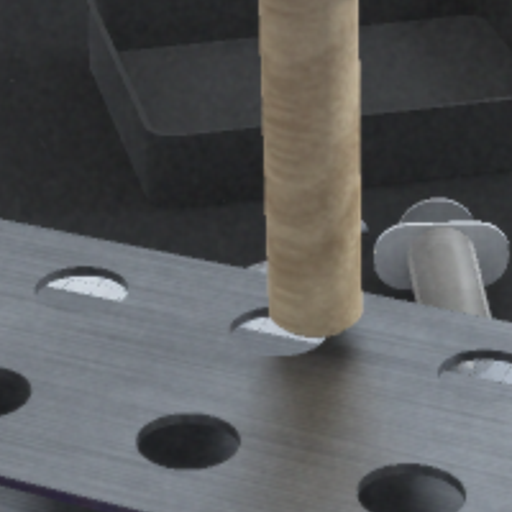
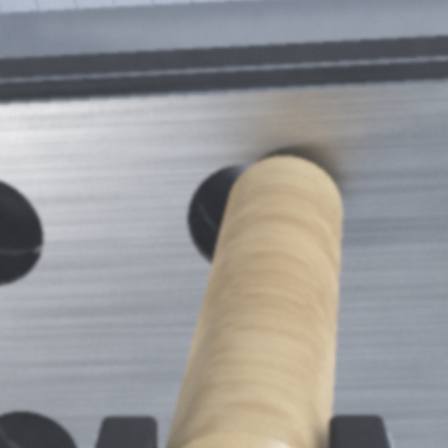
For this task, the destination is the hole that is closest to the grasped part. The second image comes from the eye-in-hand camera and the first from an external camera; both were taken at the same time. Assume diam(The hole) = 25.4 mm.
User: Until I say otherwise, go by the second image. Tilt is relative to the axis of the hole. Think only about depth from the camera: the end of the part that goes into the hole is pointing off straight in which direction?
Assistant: Toward the camera
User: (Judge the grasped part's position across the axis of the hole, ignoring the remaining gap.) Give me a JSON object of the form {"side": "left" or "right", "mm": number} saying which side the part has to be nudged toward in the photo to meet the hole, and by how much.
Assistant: {"side": "left", "mm": 8}
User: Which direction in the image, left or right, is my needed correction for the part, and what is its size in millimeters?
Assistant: Left, 8 mm
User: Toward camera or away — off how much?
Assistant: 6 mm toward the camera.
